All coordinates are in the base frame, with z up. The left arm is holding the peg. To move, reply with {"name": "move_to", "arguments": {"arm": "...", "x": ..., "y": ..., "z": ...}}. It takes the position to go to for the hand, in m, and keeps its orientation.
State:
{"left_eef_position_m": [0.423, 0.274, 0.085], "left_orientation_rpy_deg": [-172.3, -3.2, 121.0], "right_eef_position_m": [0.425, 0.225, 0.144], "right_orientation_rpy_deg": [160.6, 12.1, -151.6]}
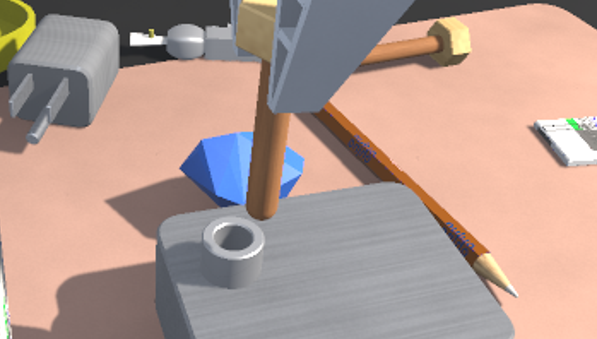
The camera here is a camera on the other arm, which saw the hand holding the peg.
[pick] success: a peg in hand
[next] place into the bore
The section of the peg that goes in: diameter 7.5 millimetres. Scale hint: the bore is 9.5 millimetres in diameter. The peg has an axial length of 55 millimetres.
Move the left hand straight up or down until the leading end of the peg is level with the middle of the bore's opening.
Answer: {"name": "move_to", "arguments": {"arm": "left", "x": 0.423, "y": 0.274, "z": 0.073}}
